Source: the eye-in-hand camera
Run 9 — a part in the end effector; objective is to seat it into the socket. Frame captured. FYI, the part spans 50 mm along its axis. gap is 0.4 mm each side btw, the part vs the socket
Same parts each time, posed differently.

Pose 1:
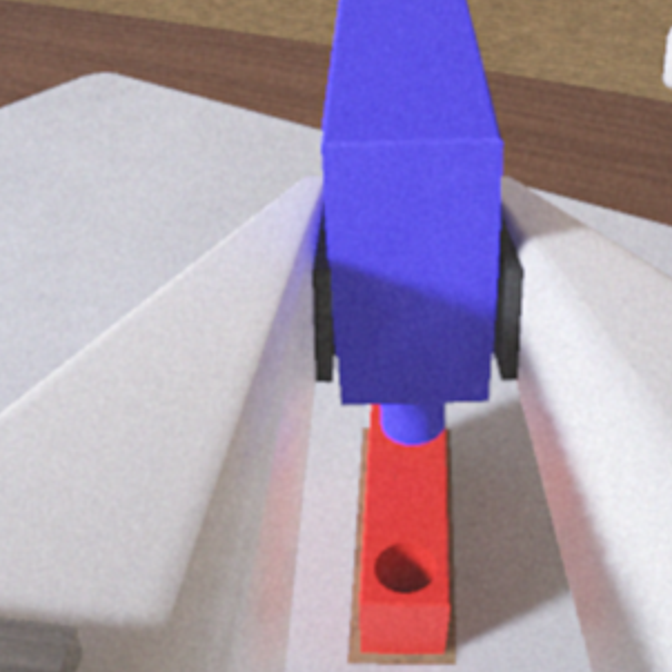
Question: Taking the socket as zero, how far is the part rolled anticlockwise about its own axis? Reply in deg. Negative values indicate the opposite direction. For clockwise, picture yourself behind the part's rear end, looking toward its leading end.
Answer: 1.6
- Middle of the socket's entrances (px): (406, 479)
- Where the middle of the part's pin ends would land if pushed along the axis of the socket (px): (407, 448)
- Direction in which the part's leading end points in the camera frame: [0.04, 0.88, 0.47]

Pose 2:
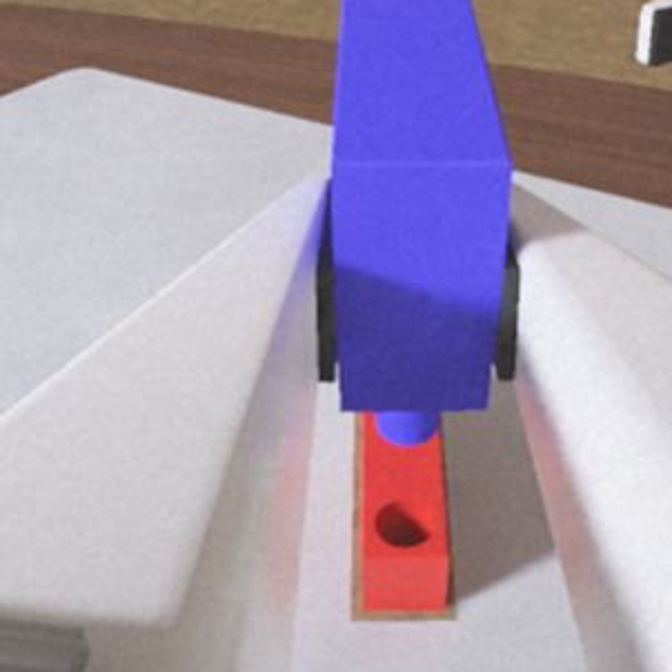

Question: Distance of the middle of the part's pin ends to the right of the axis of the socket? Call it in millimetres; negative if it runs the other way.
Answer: 0

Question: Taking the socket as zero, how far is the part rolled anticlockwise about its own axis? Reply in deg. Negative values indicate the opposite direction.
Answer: 0.0
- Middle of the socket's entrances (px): (402, 440)
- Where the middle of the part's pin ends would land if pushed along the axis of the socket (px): (402, 440)
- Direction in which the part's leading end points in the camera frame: [0.00, 0.86, 0.51]

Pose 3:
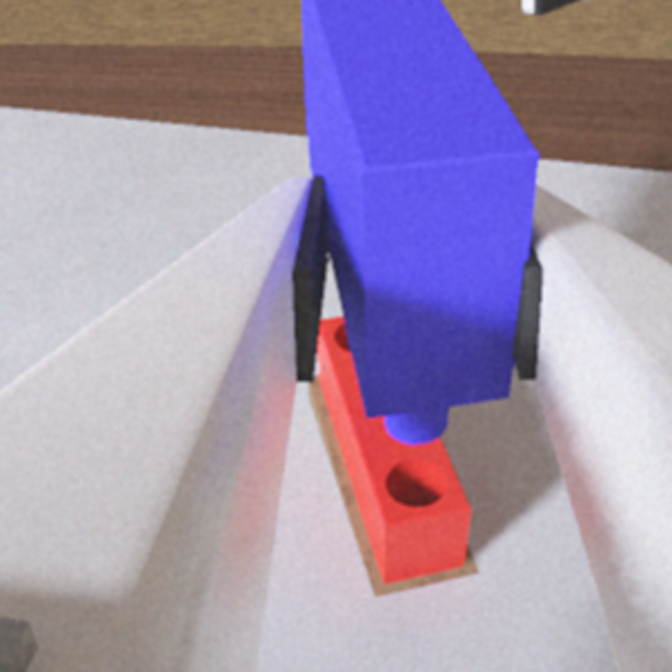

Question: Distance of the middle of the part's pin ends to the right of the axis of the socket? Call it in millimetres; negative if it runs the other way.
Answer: 1

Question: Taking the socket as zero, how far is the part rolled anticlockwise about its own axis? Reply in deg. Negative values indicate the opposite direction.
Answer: -4.7
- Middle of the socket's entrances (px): (385, 404)
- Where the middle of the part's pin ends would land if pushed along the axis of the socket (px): (390, 413)
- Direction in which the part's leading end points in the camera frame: [0.00, 0.86, 0.51]

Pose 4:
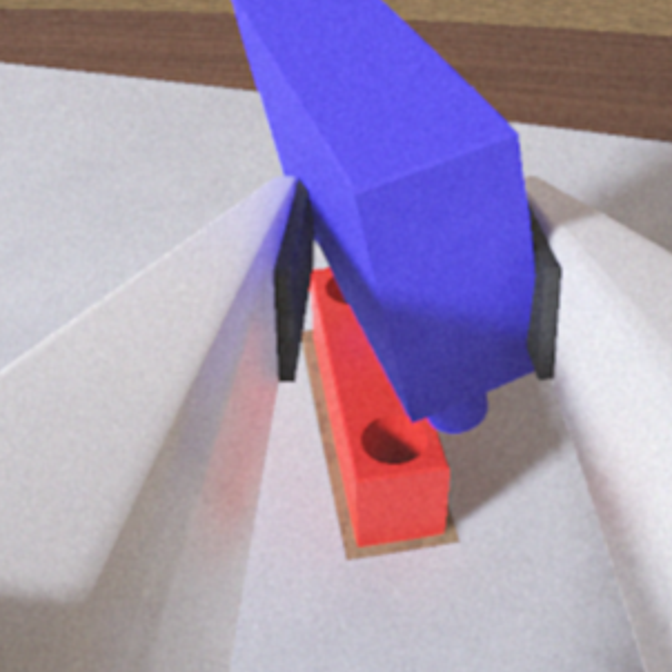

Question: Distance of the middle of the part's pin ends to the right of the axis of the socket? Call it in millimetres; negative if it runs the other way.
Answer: 6

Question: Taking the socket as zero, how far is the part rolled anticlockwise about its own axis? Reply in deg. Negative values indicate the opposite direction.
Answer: 9.1
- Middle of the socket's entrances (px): (371, 356)
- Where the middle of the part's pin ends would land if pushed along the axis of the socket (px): (411, 359)
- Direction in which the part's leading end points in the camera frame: [0.19, 0.82, 0.54]

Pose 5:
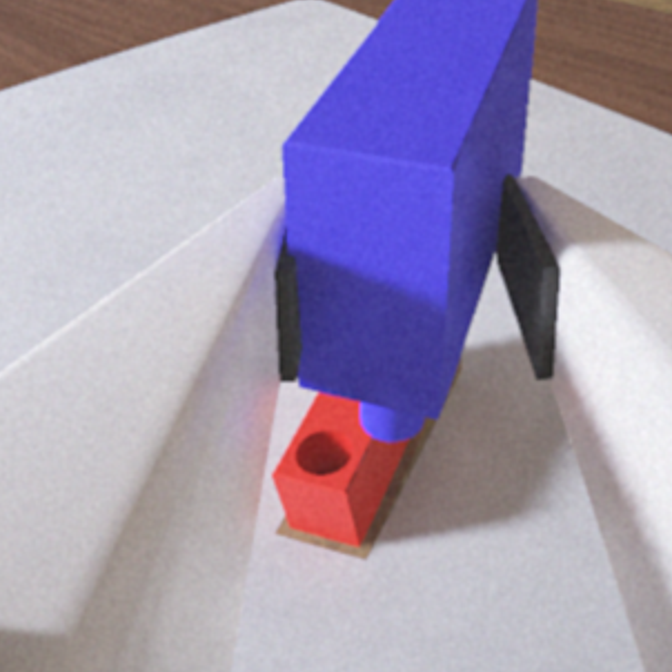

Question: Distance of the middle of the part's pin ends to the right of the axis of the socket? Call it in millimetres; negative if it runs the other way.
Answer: 11

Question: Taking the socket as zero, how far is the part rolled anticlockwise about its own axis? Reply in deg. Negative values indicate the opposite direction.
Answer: 3.9
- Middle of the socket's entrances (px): (363, 376)
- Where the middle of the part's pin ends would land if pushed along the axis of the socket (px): (434, 416)
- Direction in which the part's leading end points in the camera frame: [0.00, 0.86, 0.51]

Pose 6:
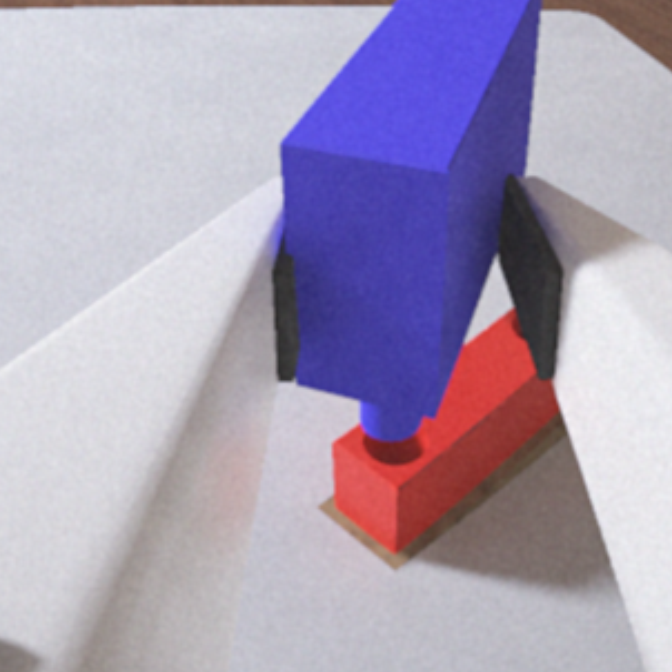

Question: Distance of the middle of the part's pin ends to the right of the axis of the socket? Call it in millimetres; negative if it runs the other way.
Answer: -8

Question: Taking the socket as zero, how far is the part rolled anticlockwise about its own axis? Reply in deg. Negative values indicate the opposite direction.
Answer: 26.3
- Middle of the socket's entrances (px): (472, 380)
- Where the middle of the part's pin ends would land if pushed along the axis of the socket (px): (424, 374)
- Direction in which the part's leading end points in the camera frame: [0.00, 0.86, 0.51]

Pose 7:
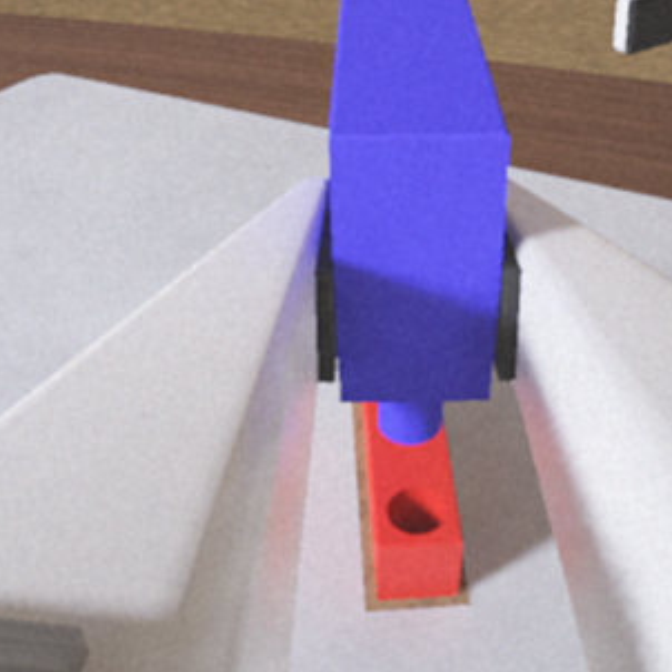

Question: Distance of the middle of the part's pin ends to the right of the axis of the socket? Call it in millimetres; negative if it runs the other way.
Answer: 0

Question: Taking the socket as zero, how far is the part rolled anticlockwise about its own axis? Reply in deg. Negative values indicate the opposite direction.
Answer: -3.5
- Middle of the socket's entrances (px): (406, 429)
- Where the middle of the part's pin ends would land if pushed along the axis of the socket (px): (403, 444)
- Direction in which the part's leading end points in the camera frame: [0.01, 0.89, 0.46]

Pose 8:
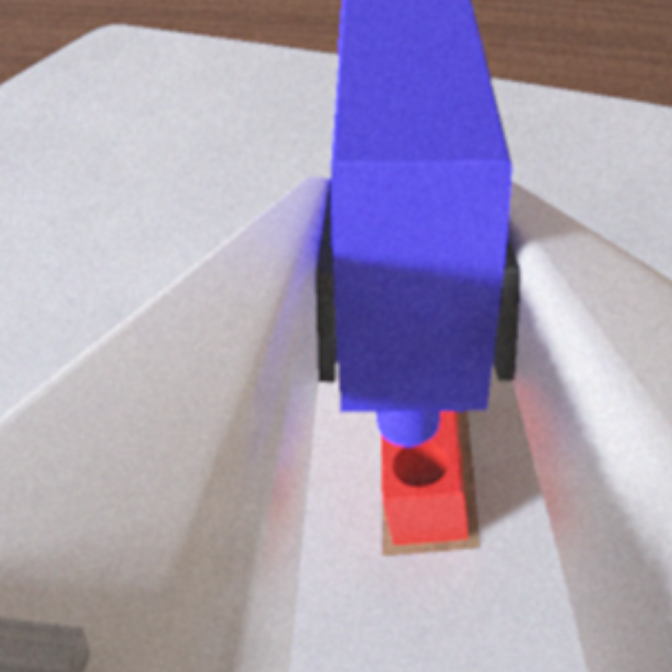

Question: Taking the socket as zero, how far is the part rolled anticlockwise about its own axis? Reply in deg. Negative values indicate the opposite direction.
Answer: 0.0
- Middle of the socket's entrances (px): (416, 382)
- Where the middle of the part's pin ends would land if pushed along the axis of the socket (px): (420, 430)
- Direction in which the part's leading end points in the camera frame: [0.00, 0.86, 0.51]
